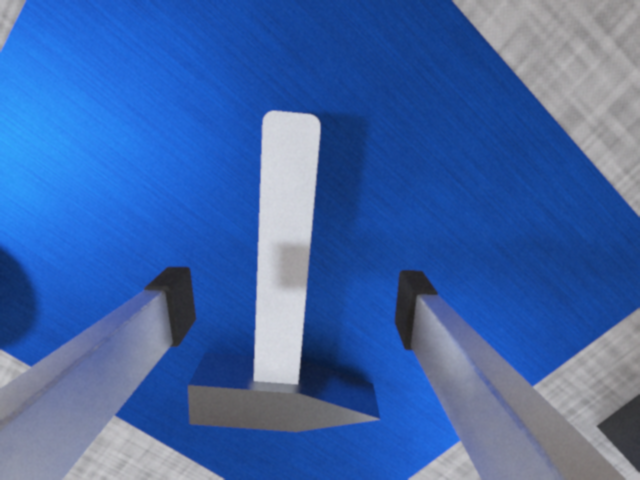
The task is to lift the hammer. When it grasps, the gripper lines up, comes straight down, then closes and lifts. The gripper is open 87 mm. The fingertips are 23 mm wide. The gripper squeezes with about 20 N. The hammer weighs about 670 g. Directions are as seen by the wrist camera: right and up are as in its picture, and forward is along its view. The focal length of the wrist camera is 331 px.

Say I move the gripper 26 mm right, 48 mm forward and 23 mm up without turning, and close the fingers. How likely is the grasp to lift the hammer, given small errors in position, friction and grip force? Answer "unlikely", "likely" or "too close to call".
unlikely

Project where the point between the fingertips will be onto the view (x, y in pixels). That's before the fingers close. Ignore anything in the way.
[346, 241]

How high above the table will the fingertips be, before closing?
5 mm

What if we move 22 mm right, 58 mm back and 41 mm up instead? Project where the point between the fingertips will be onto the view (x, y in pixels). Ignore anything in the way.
[362, 174]

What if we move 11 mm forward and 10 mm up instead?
[296, 270]
